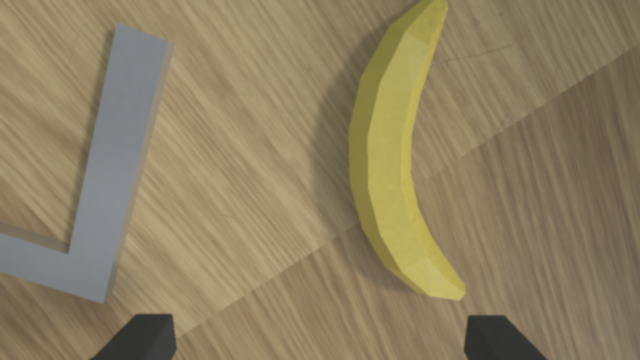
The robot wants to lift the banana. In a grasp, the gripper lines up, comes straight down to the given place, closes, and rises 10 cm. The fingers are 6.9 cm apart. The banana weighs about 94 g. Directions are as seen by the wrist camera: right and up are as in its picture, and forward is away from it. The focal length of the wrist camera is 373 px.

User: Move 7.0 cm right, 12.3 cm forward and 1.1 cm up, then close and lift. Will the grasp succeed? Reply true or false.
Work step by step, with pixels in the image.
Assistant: Open fingertips: (383, 225) and (504, 225)
Their height above the table: 1.2 cm
Way in: a finger hits the banana at (378, 228).
Answer: false

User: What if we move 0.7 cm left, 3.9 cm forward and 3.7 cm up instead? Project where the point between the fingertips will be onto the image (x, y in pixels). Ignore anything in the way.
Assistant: (299, 178)

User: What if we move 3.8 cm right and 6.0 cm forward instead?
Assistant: (416, 271)

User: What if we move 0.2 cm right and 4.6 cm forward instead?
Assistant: (326, 280)
